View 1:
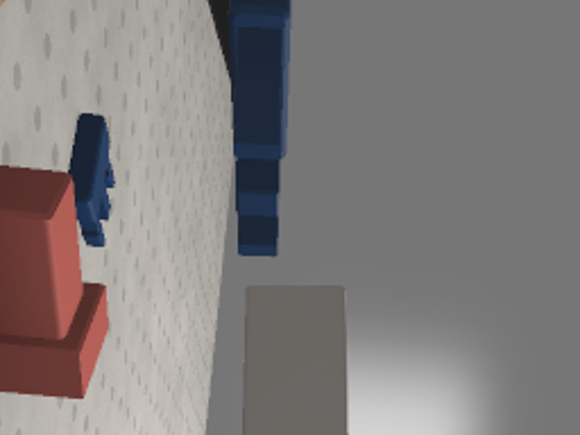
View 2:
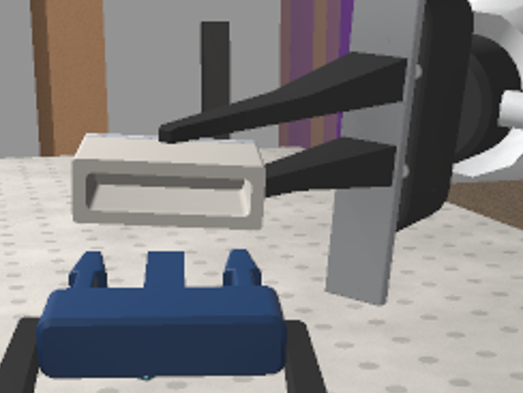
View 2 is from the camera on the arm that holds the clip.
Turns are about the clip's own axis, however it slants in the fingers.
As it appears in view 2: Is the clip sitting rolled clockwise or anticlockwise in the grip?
Anticlockwise
